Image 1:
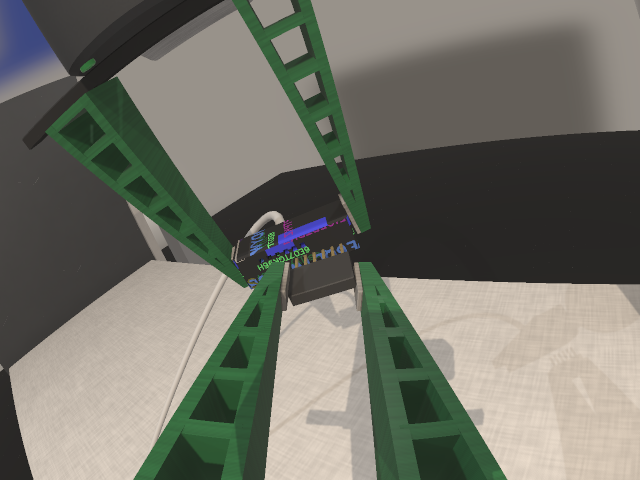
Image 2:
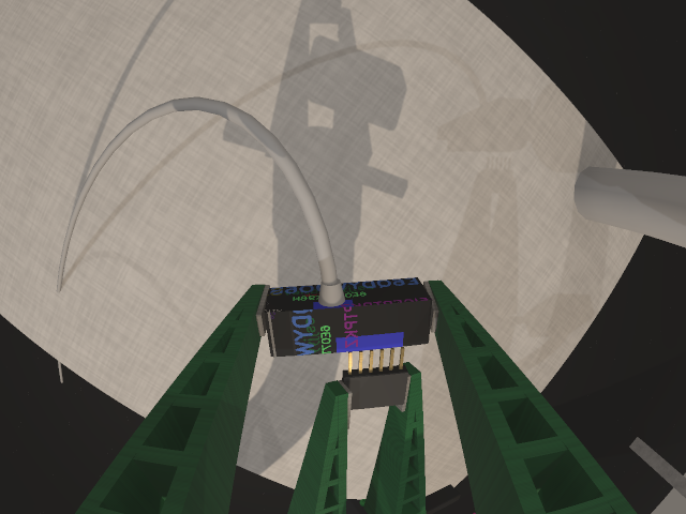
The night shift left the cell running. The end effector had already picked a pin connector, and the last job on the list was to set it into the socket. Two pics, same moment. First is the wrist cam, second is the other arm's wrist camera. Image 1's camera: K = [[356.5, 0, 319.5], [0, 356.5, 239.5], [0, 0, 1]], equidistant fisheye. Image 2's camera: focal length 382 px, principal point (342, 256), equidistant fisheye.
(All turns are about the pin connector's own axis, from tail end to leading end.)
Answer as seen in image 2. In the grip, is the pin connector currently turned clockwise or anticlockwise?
clockwise
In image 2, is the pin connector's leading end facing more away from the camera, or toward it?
toward
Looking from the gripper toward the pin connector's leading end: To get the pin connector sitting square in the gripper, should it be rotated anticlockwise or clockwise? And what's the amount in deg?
clockwise, 19°
